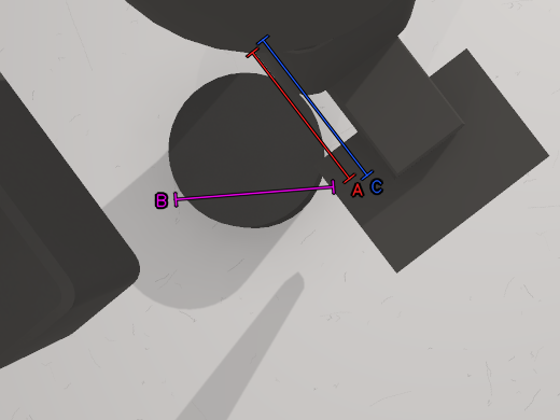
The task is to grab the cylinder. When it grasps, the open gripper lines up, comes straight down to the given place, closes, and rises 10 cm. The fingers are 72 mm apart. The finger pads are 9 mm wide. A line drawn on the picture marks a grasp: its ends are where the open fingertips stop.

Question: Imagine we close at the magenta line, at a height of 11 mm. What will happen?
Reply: It's held firmly, and lifts cleanly.
